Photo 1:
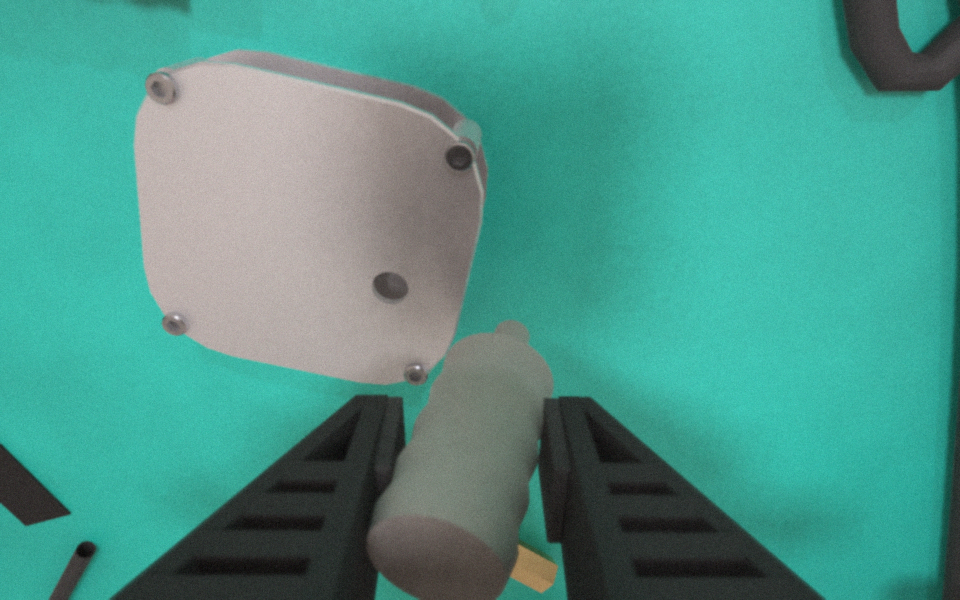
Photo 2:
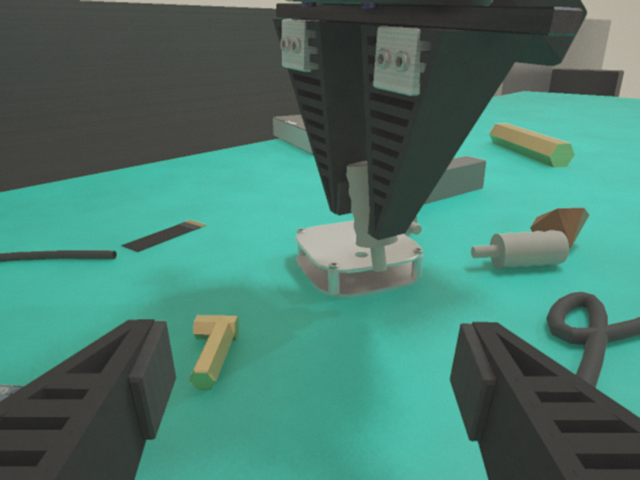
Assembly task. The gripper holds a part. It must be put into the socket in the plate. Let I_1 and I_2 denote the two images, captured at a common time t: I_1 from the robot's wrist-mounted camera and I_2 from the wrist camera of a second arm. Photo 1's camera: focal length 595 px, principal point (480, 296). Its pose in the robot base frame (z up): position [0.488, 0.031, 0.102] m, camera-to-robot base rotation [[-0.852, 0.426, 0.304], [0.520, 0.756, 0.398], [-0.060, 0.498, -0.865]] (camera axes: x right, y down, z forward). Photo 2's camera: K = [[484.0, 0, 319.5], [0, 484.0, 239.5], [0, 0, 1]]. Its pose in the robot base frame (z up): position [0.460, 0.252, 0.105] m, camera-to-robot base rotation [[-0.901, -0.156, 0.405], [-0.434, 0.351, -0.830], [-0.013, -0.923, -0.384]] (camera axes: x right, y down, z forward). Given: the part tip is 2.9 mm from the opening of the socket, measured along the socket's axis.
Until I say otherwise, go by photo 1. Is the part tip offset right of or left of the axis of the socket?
right
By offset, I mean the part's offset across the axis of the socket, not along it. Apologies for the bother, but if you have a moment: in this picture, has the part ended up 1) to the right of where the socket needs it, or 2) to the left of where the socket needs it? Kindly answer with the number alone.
1
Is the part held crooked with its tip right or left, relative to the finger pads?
right
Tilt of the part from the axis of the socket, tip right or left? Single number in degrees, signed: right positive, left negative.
9.6
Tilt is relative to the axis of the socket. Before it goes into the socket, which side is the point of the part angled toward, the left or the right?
It's angled toward the right.
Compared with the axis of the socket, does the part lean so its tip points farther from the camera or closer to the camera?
closer
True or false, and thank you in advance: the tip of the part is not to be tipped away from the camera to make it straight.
False
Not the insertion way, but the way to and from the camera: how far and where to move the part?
2.4 mm closer to the camera
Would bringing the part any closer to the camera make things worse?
No
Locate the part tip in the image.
(512, 333)
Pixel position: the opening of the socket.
(390, 288)
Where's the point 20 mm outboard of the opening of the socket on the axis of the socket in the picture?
(362, 356)
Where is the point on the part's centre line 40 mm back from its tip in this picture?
(445, 532)
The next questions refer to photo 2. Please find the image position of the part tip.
(380, 269)
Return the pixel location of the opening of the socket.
(361, 254)
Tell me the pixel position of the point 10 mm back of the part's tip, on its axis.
(377, 246)
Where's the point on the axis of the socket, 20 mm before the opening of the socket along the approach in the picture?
(362, 213)
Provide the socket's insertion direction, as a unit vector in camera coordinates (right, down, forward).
[0.01, 0.92, 0.38]
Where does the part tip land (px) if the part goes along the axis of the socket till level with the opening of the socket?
(379, 275)
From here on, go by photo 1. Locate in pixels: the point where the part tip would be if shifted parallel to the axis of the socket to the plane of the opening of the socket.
(512, 324)
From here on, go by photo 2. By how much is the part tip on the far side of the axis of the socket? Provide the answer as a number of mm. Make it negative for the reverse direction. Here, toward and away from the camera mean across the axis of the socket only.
-20.6
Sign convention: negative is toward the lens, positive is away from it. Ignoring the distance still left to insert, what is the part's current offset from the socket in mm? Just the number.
-20.6
